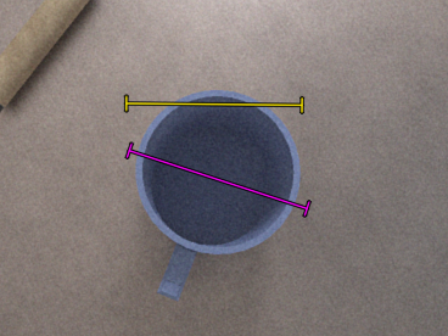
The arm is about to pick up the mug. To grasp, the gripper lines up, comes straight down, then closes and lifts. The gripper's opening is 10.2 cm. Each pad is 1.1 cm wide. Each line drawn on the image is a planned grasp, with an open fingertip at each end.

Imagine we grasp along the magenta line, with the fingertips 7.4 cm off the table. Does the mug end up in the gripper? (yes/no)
yes
